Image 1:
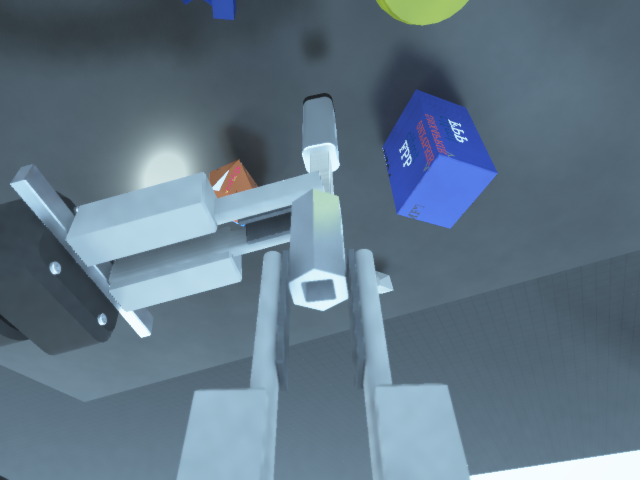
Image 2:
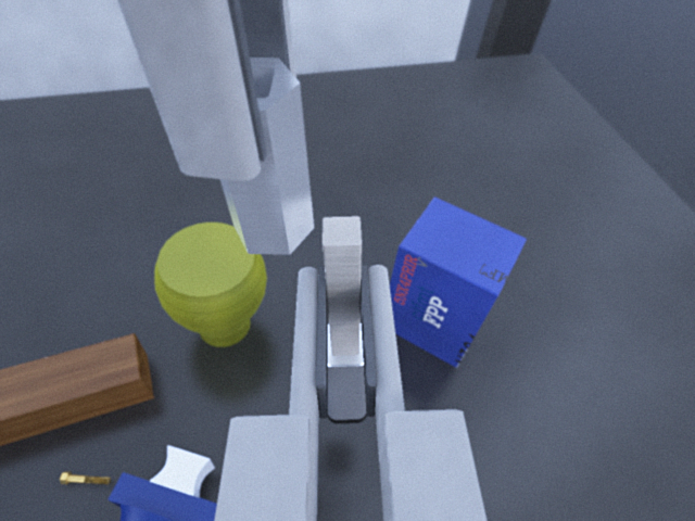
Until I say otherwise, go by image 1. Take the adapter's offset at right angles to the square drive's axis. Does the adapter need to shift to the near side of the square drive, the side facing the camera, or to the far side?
far

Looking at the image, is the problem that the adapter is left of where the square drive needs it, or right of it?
It's left of it.

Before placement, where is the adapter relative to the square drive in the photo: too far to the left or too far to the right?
It's too far to the left.

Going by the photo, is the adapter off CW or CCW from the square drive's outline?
It's off 4° CW.
